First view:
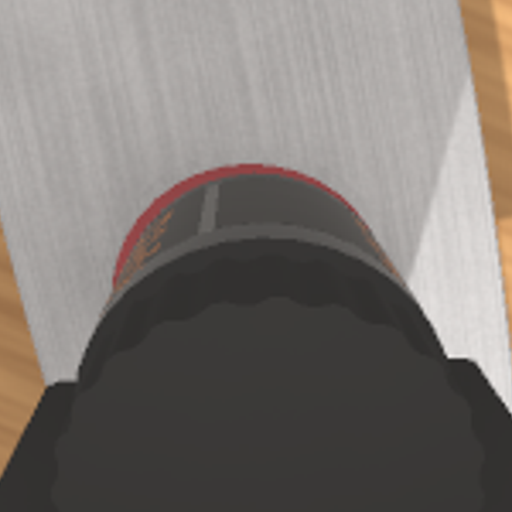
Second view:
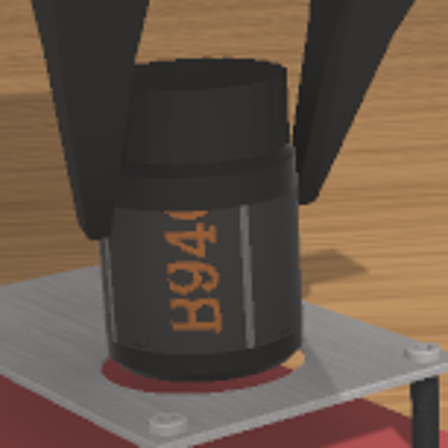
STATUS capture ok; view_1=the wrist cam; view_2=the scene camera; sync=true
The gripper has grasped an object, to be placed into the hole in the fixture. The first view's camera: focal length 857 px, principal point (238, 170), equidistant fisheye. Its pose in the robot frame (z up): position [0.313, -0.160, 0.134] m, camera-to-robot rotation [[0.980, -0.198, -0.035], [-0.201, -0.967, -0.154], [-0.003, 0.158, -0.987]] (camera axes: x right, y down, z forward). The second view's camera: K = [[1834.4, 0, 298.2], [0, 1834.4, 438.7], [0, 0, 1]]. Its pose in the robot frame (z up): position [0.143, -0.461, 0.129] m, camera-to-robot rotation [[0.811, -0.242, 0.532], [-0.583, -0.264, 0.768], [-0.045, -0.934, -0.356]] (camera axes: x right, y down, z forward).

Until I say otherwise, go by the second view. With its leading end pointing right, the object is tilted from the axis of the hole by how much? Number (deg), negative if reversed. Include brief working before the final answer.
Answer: Leading end at (206, 354)
50 mm back along its center line: (189, 73)
If it were straight, that would be at (187, 73)
The difference has a component of 1.2 px right
At about 5.9 px/mm, that's 1.2 / 5.9 = 0.2 mm
Its back end leans asin(0.2 / 50) = 0° that way
=> 0

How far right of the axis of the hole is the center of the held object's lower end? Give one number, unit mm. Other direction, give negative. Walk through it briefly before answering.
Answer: Leading end at (206, 354), hole at (202, 356)
Gap along the axis ≈ 0.2 mm
Pushed straight in, it lands at (206, 355)
Its miss has a component of 3.9 px right
Scale that way ≈ 5.59 px/mm
Offset = 3.9 / 5.59 = 0.7 mm
=> 0.7
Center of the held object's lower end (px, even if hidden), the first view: (256, 303)
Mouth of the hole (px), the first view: (250, 303)
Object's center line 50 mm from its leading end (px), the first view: (270, 504)
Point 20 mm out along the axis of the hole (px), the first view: (252, 360)
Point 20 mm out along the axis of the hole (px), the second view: (195, 247)
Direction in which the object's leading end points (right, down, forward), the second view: [0.04, 0.93, 0.35]
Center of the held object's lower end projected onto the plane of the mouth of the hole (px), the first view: (256, 303)
